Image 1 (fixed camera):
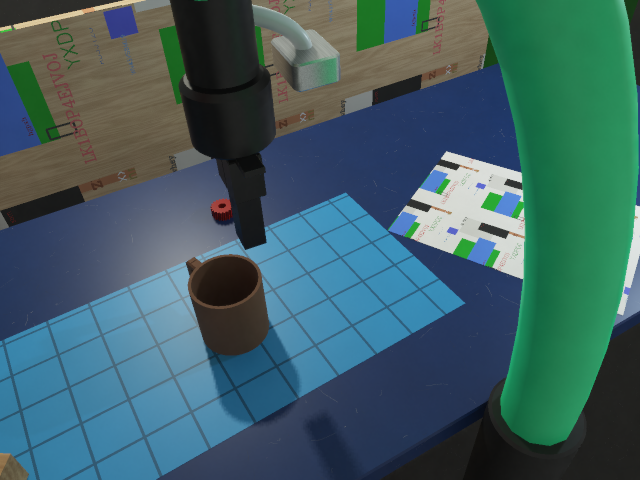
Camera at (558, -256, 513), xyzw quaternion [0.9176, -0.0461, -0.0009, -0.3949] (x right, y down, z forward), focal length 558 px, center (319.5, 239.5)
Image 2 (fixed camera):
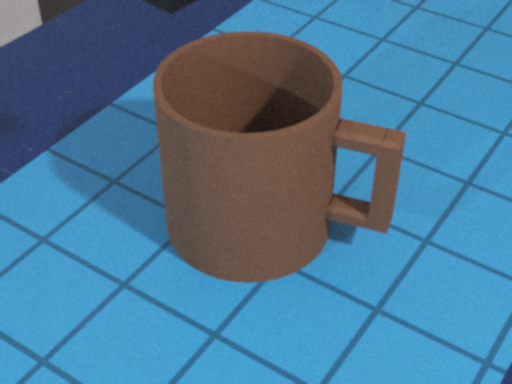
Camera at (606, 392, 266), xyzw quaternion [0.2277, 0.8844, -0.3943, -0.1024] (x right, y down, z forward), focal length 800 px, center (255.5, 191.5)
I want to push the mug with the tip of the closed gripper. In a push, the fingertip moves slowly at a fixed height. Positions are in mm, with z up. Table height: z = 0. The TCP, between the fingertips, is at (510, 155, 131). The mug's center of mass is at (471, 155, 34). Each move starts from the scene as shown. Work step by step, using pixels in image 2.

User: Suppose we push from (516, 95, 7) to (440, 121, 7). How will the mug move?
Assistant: Center of mass: (260, 170)
Path: (125, 172) to (282, 154)
Looking along the push, its line passes 42 mm left of the center of mass.
Pushing on the left turns it clockwise.
Answer: It slides, and turns clockwise by about 65° (seen from above).

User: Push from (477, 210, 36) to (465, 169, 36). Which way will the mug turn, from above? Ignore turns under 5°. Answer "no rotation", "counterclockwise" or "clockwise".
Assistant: Center of mass: (260, 170)
Path: (315, 250) to (288, 180)
Looking along the push, its line passes 10 mm right of the center of mass.
Pushing on the right turns it counterclockwise.
Answer: counterclockwise

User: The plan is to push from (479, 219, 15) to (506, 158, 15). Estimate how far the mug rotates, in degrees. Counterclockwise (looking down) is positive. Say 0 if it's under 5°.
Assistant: Center of mass: (260, 170)
Path: (320, 300) to (196, 232)
Looking along the push, its line passes 33 mm left of the center of mass.
Pushing on the left turns it clockwise.
Answer: -47
